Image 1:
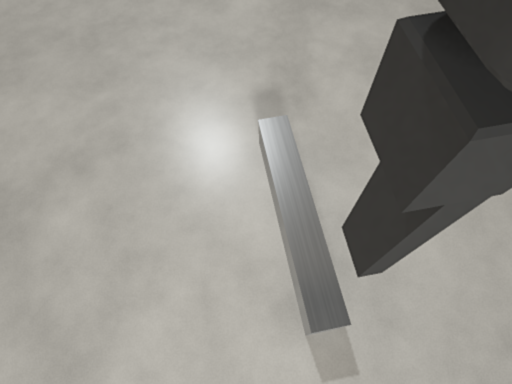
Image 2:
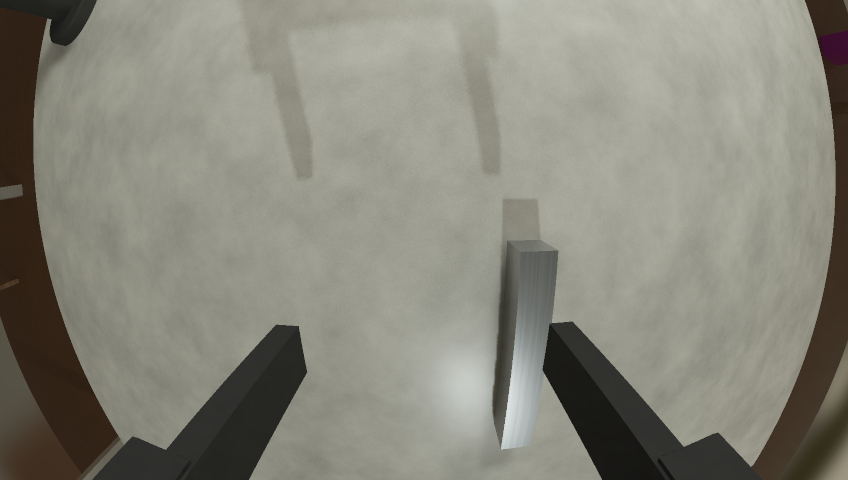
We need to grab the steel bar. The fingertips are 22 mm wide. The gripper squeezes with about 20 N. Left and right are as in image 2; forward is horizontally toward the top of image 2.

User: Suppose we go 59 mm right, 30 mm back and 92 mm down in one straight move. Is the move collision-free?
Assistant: No.
